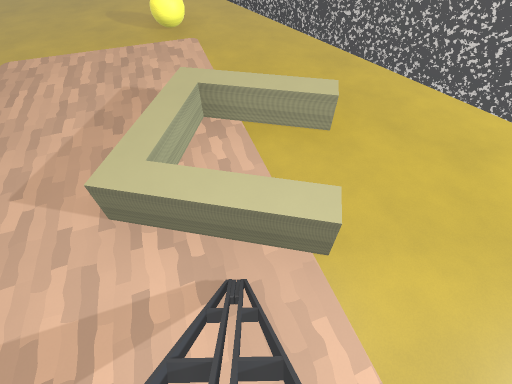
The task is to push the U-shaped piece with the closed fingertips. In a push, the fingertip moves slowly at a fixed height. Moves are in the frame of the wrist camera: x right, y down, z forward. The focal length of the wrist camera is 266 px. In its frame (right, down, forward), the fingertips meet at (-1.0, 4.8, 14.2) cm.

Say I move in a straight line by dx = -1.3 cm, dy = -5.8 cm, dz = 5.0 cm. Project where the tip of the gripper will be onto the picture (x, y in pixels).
(222, 178)

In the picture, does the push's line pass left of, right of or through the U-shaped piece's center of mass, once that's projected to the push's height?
Through it

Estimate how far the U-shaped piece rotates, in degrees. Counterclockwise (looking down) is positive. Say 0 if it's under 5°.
0
